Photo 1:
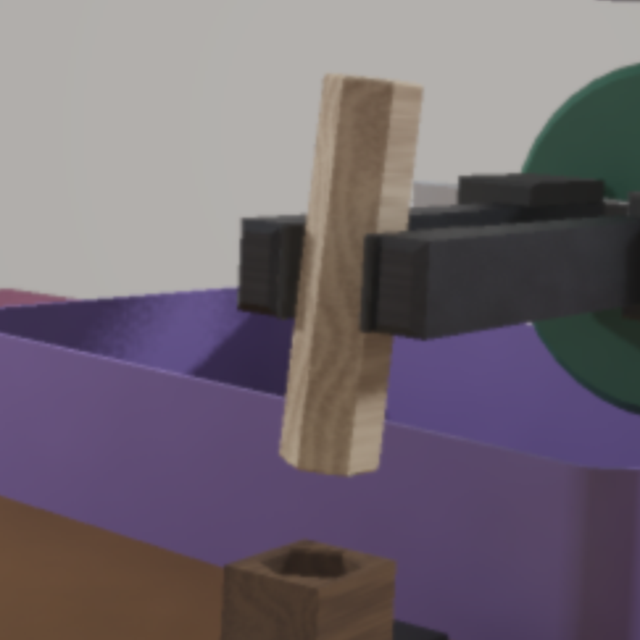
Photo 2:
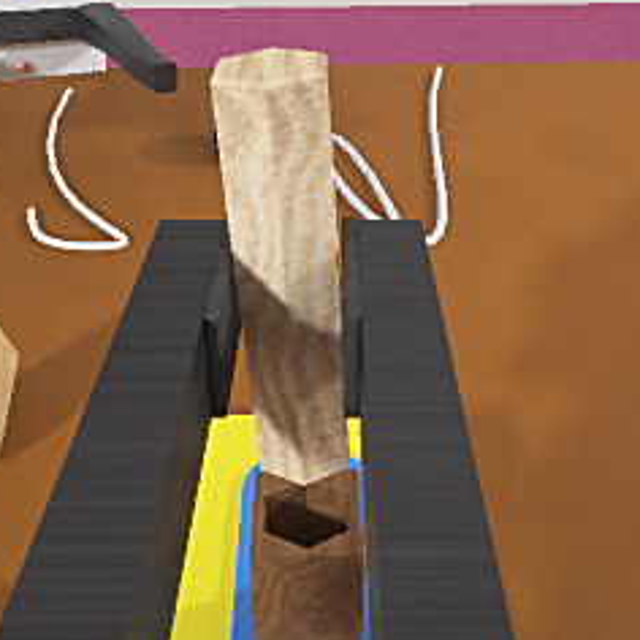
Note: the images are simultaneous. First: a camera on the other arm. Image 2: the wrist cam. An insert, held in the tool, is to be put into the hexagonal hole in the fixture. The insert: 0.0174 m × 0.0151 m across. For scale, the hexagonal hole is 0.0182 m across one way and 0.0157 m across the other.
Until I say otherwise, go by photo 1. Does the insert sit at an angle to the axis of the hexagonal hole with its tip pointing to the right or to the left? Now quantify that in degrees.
Left, 3.7 degrees
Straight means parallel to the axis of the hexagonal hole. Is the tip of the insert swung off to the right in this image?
No.
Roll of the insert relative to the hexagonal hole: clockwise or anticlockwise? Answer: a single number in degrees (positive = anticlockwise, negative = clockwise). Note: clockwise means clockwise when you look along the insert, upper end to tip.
-1.7
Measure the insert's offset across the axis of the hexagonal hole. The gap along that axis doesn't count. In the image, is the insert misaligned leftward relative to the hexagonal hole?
No
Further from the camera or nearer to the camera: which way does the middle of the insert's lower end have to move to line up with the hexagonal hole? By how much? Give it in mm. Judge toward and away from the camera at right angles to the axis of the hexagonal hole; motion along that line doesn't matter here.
Nearer, 3.0 mm
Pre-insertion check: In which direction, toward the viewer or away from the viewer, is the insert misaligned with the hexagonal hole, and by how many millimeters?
Away from the viewer, 3.0 mm
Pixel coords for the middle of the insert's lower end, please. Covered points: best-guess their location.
(328, 464)
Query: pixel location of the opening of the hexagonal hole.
(311, 562)
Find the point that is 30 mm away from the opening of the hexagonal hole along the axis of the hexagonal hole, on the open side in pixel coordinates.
(320, 390)
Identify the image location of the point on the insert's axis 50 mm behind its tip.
(361, 179)
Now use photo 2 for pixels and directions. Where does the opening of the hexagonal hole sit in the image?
(306, 510)
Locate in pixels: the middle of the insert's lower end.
(306, 452)
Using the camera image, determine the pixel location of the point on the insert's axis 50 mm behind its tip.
(281, 185)
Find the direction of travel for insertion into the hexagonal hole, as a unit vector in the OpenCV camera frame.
[0.00, 0.88, 0.48]
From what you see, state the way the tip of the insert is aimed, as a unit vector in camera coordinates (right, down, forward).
[0.06, 0.86, 0.51]
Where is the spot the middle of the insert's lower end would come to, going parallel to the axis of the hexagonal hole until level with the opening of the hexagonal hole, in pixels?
(307, 524)
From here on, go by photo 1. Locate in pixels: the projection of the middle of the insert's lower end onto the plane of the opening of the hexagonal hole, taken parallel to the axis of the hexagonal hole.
(323, 558)
